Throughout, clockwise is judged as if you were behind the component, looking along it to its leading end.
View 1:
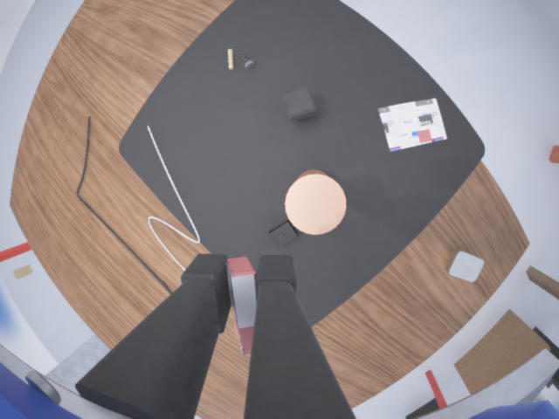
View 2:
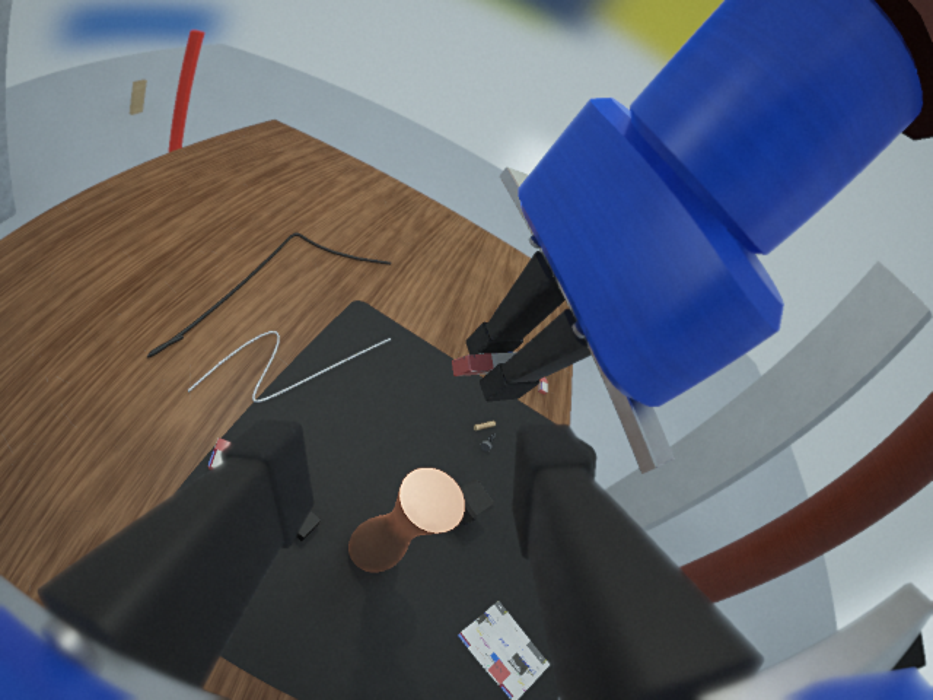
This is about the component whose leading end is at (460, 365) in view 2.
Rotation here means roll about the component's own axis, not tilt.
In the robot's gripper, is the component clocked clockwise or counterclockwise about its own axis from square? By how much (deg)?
Counterclockwise, 18°
